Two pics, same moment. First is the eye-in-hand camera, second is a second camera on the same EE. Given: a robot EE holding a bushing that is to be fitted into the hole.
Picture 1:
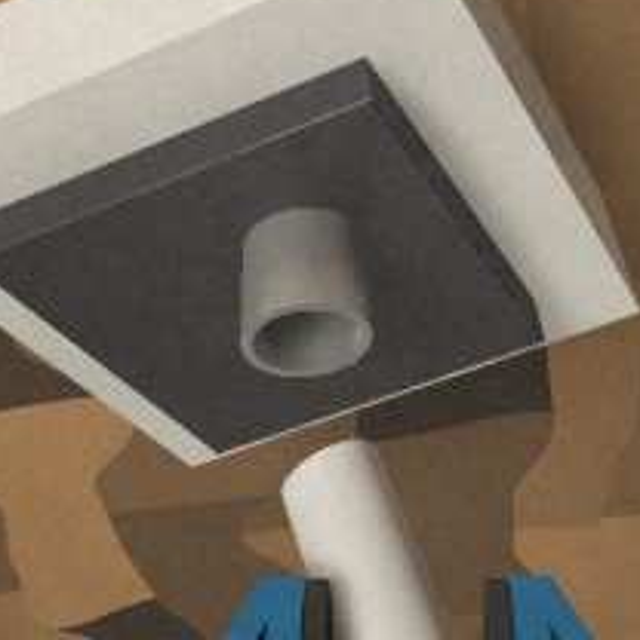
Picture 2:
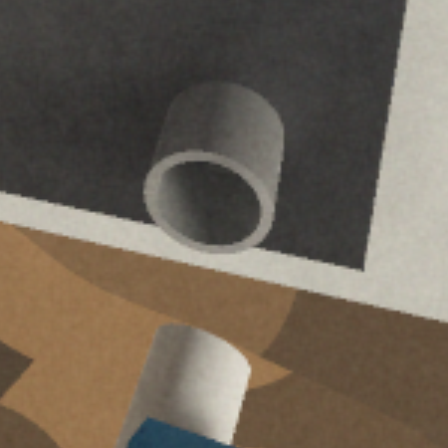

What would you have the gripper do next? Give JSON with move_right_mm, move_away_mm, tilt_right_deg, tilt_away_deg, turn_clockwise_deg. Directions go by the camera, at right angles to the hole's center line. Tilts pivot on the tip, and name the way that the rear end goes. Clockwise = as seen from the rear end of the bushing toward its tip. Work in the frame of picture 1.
{"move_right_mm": -2.1, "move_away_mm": 4.2, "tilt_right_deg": -18, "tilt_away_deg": 0, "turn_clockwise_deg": 0}

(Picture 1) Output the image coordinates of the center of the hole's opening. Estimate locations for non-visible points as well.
(307, 341)

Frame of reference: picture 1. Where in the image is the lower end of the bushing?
(329, 471)

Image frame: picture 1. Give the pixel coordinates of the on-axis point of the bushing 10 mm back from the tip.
(363, 563)

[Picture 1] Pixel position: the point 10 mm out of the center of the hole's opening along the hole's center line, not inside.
(309, 418)

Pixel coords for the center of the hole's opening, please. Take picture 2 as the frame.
(207, 203)

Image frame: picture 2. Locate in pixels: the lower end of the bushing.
(202, 352)

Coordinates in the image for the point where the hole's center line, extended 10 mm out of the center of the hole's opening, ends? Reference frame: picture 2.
(193, 264)

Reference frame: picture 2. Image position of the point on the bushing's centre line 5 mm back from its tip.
(188, 397)

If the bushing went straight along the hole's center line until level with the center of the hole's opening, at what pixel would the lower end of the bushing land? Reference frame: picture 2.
(227, 229)

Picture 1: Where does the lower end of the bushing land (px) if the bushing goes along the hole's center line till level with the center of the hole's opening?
(322, 321)

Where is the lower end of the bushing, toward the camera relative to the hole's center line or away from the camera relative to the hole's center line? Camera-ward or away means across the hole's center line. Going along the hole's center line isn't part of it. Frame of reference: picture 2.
away

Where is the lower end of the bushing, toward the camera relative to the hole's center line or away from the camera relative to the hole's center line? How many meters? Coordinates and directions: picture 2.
0.0034 m away
